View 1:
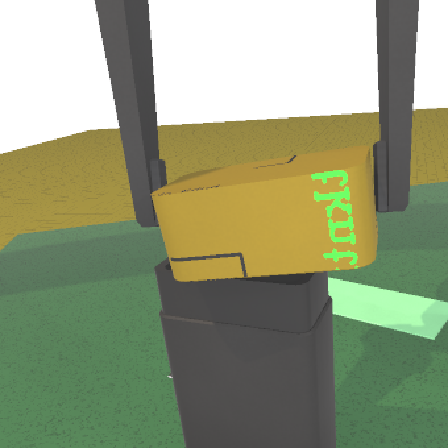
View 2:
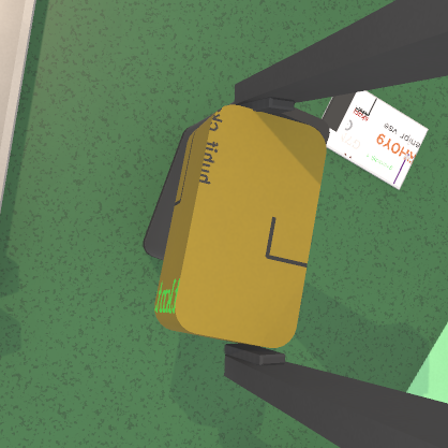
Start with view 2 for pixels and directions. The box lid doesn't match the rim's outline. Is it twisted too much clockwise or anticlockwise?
anticlockwise

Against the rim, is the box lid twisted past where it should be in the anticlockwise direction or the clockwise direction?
anticlockwise

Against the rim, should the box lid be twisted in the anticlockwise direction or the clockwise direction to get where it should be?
clockwise

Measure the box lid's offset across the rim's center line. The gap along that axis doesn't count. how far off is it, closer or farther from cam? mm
closer, 11.6 mm

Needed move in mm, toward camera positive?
-11.6 mm

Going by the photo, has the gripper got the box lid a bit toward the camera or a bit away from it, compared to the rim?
A bit toward the camera, 11.6 mm.

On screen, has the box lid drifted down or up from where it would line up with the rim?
Down

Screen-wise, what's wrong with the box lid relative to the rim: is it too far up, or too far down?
It's too far down on the screen.

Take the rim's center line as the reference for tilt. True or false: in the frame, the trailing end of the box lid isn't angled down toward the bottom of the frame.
True

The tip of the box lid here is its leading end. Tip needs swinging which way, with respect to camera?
Away from the camera.

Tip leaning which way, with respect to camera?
Toward the camera.

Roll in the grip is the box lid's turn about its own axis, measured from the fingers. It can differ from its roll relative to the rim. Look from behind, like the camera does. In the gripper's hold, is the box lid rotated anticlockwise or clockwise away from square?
It's rotated clockwise by 11 degrees.
